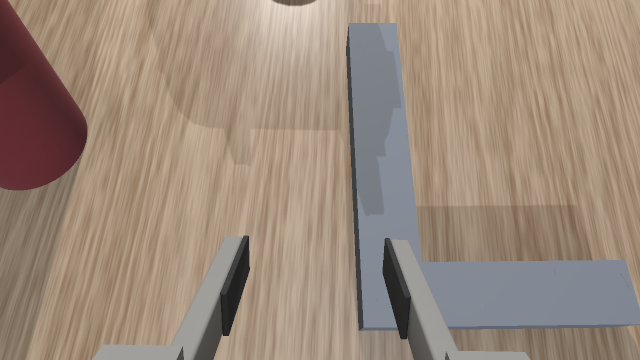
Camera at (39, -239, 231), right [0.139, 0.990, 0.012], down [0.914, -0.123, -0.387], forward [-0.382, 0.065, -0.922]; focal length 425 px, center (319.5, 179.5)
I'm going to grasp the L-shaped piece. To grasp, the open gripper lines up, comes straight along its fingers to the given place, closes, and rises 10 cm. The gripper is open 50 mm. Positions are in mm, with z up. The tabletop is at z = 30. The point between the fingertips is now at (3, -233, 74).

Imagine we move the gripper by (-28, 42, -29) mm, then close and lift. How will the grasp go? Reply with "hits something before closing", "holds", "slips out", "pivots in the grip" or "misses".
holds

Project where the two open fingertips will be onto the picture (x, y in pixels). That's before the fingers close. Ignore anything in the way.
(343, 197) and (450, 199)

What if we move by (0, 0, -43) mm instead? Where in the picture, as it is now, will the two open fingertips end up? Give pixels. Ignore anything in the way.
(262, 273) and (369, 275)
